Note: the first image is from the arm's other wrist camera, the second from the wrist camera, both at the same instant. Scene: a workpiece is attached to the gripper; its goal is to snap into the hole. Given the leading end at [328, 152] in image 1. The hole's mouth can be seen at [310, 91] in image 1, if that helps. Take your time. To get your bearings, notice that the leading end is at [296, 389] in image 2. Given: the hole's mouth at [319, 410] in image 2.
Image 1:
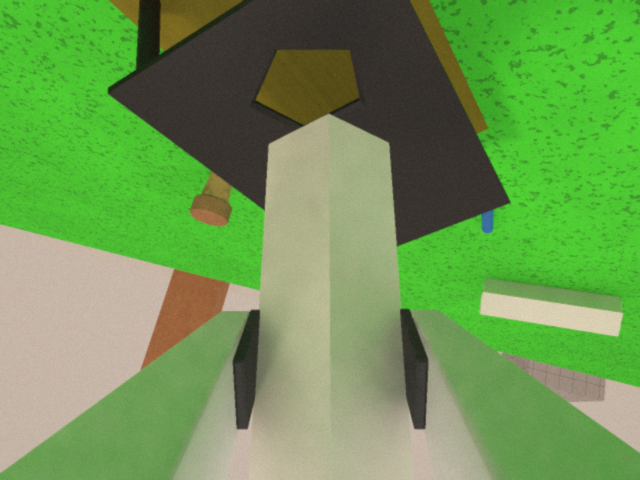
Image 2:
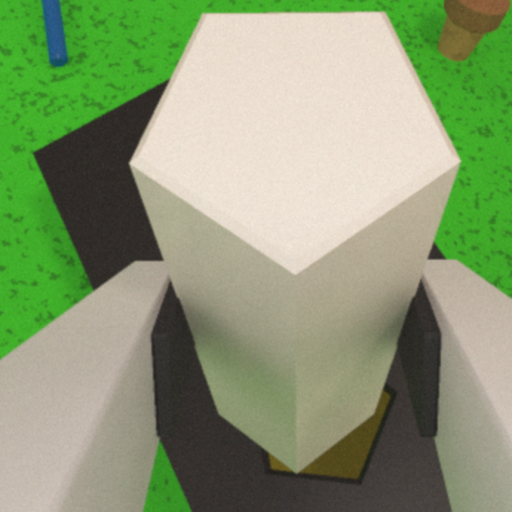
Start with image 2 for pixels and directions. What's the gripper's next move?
Swing the workpiece's back end 7.9° left, pivoting on its leading end. Roll it 28.7° counterclockwise, as seen from its back end. Shift the workpiece 1.5 mm right. Then push it straight in.
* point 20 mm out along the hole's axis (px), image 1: [322, 161]
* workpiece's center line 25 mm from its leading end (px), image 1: [329, 263]
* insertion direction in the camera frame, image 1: [-0.13, -0.85, 0.51]
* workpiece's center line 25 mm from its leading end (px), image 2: [295, 338]
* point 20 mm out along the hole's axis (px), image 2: [304, 383]
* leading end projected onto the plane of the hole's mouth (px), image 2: [310, 413]
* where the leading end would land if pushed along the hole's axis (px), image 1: [317, 88]
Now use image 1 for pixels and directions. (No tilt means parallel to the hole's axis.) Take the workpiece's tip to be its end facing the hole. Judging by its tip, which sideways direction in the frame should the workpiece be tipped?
Left
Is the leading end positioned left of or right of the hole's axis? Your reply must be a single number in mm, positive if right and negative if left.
1.6
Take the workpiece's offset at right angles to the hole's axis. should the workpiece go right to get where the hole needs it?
no
